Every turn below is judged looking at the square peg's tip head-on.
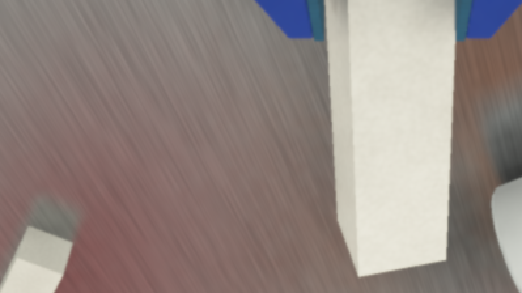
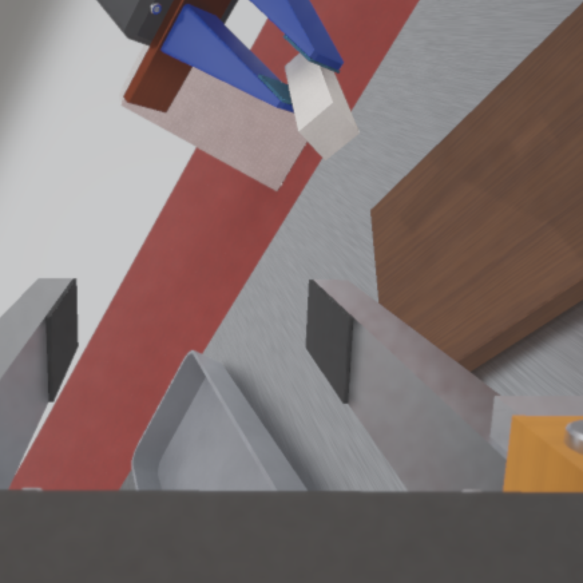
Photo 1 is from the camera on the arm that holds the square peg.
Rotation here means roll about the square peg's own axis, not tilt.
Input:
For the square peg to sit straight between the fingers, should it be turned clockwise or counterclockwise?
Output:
Counterclockwise

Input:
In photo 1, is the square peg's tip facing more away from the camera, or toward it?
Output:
Away
